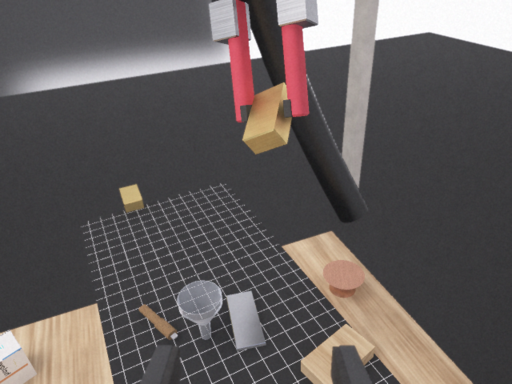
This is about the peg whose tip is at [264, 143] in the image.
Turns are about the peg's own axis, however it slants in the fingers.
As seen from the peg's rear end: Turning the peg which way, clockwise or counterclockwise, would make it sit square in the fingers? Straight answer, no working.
Counterclockwise
